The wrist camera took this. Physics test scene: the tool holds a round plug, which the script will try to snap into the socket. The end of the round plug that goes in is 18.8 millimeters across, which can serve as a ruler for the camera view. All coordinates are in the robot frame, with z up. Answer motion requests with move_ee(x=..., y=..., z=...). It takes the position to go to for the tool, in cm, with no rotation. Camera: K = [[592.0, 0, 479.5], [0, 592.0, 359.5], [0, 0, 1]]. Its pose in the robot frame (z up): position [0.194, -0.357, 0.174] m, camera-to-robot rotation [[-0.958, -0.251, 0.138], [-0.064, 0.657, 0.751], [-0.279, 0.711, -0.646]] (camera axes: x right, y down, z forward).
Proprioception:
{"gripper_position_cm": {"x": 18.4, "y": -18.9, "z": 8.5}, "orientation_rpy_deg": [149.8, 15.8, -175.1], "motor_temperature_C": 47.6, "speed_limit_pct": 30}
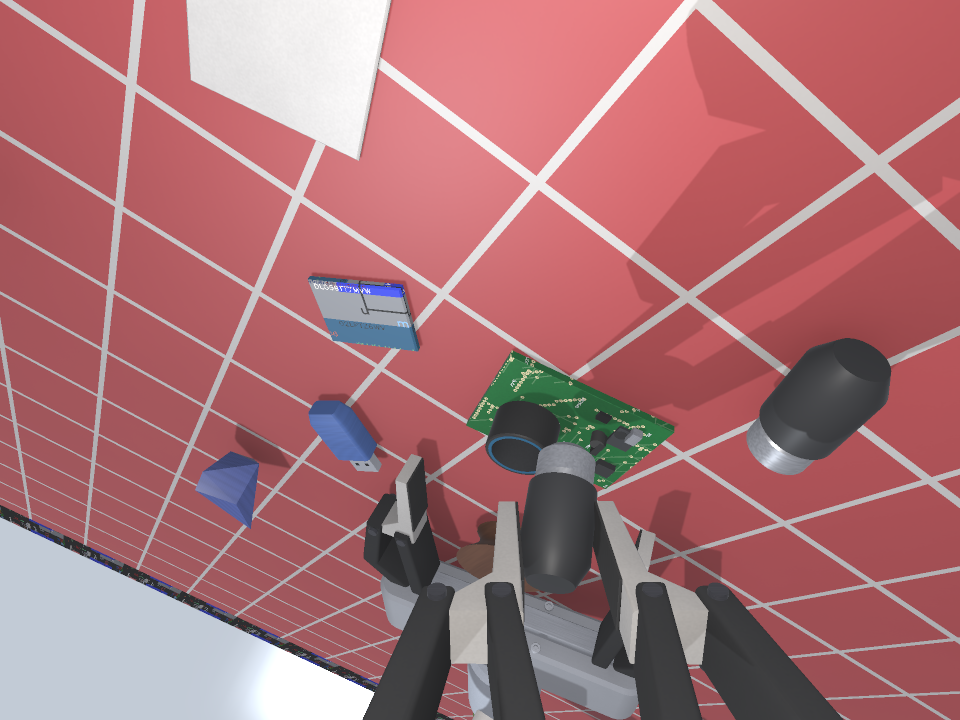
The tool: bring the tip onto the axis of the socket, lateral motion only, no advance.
move_ee(x=20.0, y=-17.8, z=8.5)
